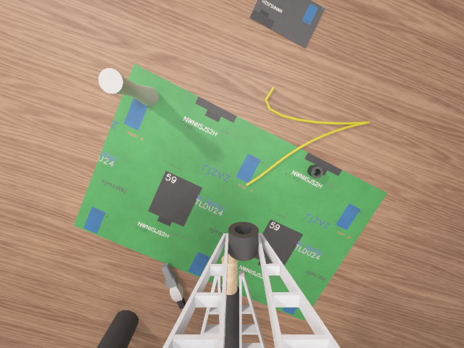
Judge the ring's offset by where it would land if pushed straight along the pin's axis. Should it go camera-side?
No.
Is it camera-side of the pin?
Yes.
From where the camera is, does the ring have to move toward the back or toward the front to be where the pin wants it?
back
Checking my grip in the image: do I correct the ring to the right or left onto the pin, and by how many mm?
Left, 9 mm
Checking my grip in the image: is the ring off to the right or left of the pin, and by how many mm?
Right, 9 mm
